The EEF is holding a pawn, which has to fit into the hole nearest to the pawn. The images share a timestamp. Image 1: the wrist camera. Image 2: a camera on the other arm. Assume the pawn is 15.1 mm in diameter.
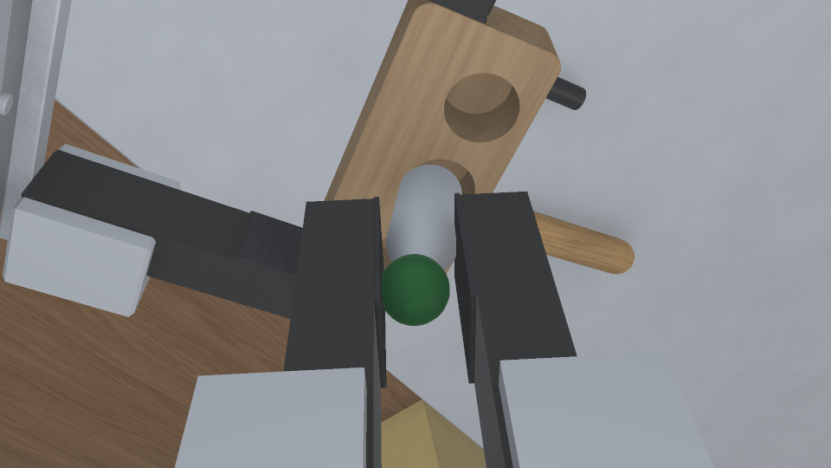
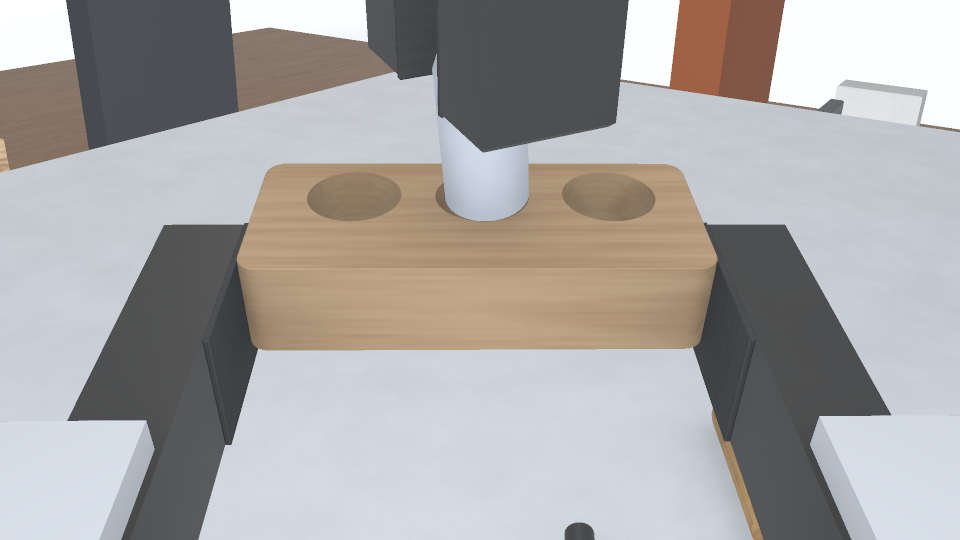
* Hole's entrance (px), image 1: [439, 190]
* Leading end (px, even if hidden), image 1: [430, 192]
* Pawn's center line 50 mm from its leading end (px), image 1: [411, 308]
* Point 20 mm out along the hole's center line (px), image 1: [442, 237]
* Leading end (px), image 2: [487, 196]
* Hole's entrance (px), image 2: [482, 195]
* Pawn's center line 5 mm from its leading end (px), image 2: [485, 174]
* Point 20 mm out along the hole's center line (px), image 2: [483, 94]
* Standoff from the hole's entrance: 1 mm
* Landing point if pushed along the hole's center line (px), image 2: [486, 201]
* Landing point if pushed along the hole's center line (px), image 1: [430, 190]
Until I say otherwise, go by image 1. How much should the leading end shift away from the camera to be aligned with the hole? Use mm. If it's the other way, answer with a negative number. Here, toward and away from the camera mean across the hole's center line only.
0
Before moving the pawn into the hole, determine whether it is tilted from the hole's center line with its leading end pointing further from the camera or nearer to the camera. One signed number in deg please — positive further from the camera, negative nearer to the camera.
7
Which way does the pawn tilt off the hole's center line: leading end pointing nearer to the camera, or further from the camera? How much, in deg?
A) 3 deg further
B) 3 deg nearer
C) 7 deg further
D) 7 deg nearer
C
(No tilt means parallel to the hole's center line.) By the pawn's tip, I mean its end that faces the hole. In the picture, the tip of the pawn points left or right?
right
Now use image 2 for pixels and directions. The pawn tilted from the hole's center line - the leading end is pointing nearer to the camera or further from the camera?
Further
